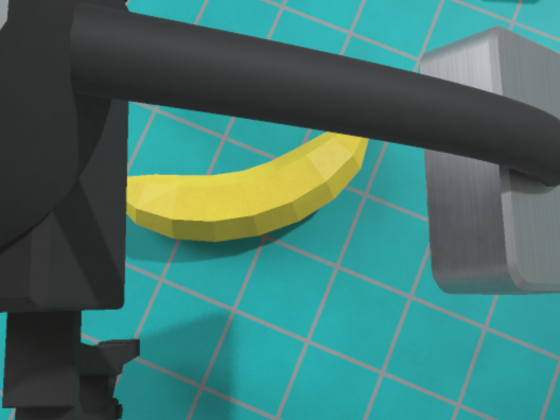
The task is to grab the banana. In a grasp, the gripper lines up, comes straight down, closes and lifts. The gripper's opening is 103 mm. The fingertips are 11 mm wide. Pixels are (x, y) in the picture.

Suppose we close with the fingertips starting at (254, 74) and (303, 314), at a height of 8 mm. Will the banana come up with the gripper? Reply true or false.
true
